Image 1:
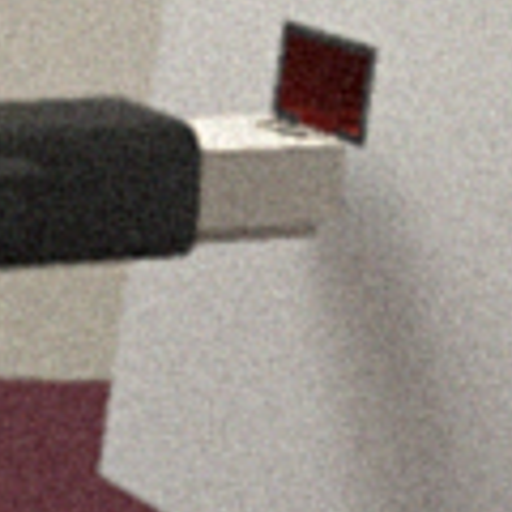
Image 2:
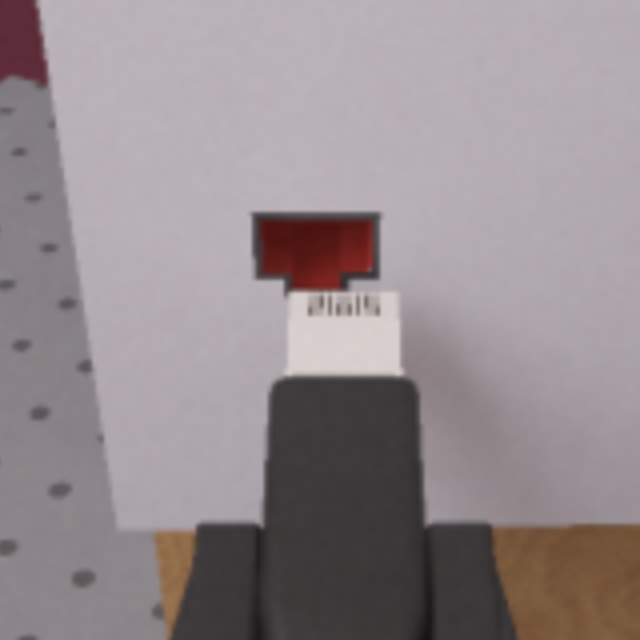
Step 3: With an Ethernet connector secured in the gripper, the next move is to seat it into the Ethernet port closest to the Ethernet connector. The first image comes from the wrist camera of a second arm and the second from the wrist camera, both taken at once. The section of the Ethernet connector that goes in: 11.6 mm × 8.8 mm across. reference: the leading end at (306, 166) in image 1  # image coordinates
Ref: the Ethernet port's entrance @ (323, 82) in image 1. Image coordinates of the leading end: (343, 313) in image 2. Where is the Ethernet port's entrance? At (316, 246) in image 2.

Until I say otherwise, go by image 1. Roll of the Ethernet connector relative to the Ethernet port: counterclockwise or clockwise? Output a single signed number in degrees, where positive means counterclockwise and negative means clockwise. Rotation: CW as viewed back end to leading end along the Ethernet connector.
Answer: 0
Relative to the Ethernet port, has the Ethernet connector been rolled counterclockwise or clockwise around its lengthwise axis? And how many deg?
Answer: 0 deg
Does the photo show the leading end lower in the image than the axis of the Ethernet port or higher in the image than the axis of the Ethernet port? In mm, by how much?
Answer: lower, 7 mm
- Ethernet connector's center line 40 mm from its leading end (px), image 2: (343, 613)
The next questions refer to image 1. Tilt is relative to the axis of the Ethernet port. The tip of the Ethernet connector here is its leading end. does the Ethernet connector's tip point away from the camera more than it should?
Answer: no
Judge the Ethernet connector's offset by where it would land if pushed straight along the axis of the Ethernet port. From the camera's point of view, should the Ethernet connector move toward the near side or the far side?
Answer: Toward the far side.
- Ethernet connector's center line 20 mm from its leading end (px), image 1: (103, 177)
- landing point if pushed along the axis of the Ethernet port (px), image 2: (343, 298)
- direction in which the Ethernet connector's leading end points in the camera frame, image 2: [0.00, -0.72, 0.69]
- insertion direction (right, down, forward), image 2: [-0.02, -0.65, 0.76]
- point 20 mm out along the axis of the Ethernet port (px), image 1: (129, 69)
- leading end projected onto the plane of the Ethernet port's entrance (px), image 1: (332, 167)
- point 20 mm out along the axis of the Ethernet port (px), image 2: (317, 361)
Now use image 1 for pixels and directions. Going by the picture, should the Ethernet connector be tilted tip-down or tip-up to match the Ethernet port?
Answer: tip-down
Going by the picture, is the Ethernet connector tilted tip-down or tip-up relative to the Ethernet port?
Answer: tip-up
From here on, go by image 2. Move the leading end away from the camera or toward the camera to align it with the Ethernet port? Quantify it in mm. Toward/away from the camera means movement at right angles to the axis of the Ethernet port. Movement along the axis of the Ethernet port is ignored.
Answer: toward, 7 mm
